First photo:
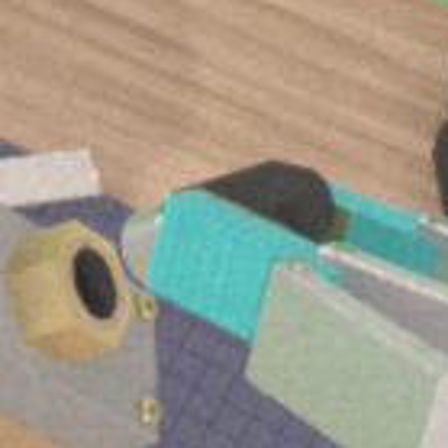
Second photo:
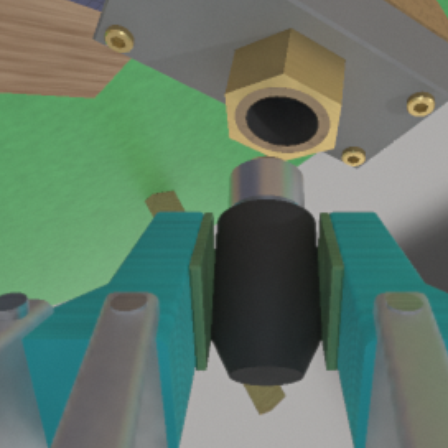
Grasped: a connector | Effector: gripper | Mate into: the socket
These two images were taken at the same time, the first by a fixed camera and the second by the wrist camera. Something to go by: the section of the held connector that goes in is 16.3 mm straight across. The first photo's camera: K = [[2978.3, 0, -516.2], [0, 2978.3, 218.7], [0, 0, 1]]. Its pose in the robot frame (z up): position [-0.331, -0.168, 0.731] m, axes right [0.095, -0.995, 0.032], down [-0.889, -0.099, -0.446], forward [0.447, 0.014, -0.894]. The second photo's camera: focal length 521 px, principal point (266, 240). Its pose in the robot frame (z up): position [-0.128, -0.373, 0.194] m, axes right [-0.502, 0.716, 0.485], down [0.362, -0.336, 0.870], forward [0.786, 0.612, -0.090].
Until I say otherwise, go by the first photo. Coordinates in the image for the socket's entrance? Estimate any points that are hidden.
(94, 283)
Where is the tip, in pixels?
(139, 252)
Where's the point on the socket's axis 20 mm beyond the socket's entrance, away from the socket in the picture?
(174, 259)
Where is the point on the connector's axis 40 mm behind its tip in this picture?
(293, 206)
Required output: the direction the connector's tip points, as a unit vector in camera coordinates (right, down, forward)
[-0.61, 0.24, 0.76]
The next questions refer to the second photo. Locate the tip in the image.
(266, 172)
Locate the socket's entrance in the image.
(282, 122)
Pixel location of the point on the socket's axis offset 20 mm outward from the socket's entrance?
(270, 196)
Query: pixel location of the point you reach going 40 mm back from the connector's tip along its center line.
(266, 349)
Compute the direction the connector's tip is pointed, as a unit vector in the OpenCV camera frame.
[0.00, -0.87, 0.49]
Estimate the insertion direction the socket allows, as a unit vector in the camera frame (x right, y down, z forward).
[0.13, -0.87, 0.47]
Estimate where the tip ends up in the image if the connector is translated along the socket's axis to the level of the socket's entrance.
(273, 132)
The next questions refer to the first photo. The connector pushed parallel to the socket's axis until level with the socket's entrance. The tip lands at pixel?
(94, 266)
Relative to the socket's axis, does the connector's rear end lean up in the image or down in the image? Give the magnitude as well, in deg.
Down, 0.6 degrees
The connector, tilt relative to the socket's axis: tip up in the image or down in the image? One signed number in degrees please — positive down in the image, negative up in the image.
-0.6
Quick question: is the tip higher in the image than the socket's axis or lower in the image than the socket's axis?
Higher
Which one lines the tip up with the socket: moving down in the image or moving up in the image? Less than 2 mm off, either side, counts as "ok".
Down
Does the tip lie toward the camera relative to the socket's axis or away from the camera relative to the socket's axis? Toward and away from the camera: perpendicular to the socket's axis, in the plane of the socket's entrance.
Away
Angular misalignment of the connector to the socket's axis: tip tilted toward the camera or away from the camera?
Away
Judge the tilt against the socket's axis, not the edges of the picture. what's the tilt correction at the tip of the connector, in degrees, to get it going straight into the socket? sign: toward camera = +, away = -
+7.7°
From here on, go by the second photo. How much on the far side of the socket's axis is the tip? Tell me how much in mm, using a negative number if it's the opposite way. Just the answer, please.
+3.7
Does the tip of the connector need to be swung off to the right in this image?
Yes.
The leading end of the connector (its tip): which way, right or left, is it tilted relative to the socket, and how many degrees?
Left, 7.6°
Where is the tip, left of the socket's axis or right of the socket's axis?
Left
